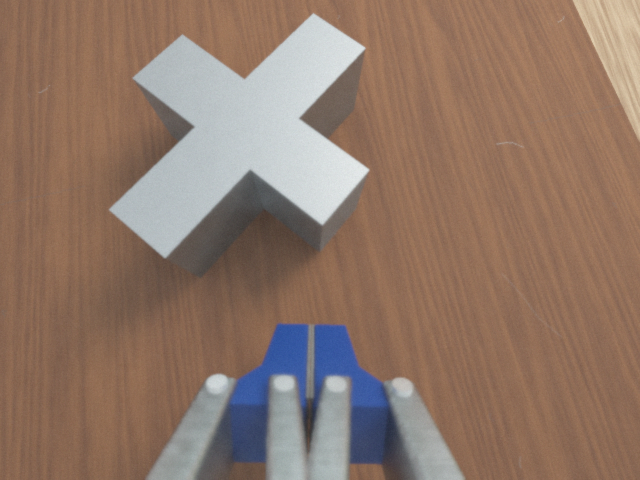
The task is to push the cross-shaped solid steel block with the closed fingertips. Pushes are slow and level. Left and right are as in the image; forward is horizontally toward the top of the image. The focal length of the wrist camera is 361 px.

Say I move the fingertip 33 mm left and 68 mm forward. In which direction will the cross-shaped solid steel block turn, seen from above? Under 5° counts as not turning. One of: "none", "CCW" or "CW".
CW
